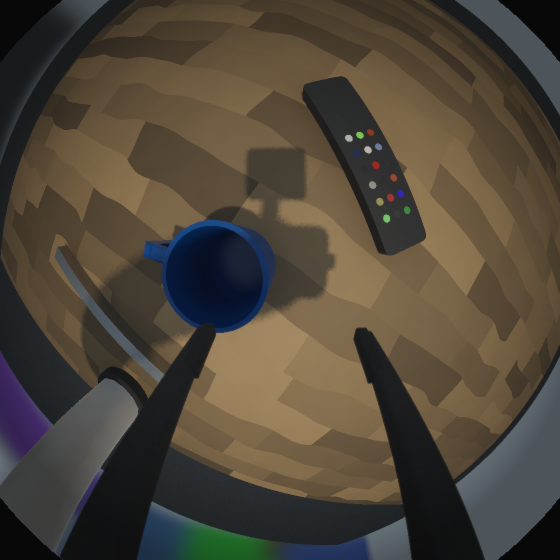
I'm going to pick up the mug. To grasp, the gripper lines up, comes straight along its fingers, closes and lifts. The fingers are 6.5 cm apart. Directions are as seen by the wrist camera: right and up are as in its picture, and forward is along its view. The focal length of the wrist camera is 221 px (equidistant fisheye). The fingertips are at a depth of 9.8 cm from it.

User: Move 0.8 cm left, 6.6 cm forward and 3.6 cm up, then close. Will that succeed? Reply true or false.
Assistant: true

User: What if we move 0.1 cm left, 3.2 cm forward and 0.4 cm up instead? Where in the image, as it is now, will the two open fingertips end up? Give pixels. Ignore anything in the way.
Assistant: (227, 311) and (335, 315)
